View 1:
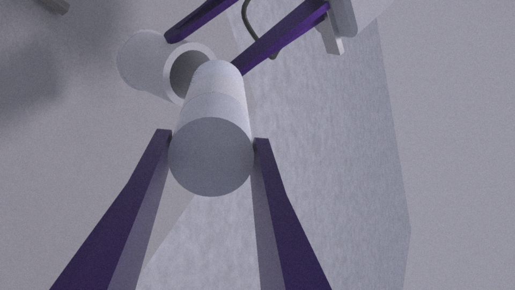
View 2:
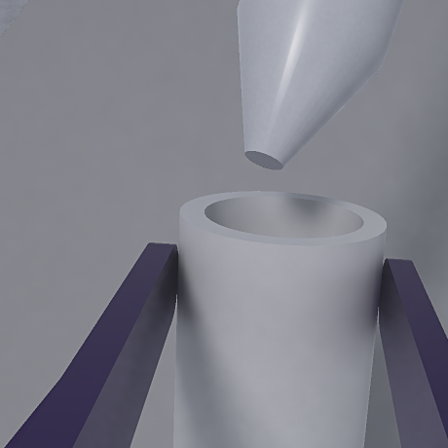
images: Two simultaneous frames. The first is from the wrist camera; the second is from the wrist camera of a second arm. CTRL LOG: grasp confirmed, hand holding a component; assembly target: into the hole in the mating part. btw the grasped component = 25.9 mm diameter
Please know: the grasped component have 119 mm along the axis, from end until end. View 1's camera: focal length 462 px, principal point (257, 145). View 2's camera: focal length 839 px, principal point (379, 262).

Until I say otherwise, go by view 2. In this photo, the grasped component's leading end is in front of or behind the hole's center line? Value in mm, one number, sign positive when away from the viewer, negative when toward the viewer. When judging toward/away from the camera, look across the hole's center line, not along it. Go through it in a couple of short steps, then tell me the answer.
View 2: tip at (263, 160), hole at (285, 215)
View 1: tip at (218, 75), hole at (192, 75)
Let g be the gap along the axis, d the offset away from view 2's camera, and s the offset to the right in view 2
s ≈ -4.1 mm
In view 2 it looks 8.6 mm out along the axis: 0.97 g + 0.25 d = 8.6
In view 1 it looks -4.3 mm across the axis (down is positive): 0.78 d - 0.63 s = -4.3
Solving: g = 11.1 mm, d = -8.8 mm
Answer: -8.8

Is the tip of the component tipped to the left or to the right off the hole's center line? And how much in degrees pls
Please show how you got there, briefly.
Tip at (263, 160)
20 mm back along its center line: (303, 55)
If it were straight, that would be at (271, 32)
The difference has a component of 34.3 px to the right
At about 6.27 px/mm, that's 34.3 / 6.27 = 5.5 mm
Its tail end leans asin(5.5 / 20) = 16° that way, so its tip points to the left
Answer: 16° left

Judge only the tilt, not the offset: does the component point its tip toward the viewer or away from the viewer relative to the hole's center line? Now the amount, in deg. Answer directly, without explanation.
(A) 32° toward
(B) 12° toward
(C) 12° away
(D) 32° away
A

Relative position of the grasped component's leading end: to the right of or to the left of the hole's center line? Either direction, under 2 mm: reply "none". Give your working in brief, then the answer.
Tip at (263, 160), hole at (285, 215)
Gap along the axis ≈ 11.2 mm
Pushed straight in, it lands at (260, 227)
Its miss has a component of 24.1 px to the left
Scale that way ≈ 5.91 px/mm
Offset = 24.1 / 5.91 = 4.1 mm
Answer: left
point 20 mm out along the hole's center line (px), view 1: (212, 82)
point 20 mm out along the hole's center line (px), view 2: (292, 100)
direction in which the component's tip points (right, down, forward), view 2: [-0.30, 0.92, -0.27]
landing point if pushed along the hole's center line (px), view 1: (207, 72)

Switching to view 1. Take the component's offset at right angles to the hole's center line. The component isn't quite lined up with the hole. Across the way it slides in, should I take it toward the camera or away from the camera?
toward

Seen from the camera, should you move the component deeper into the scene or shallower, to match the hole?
Shallower
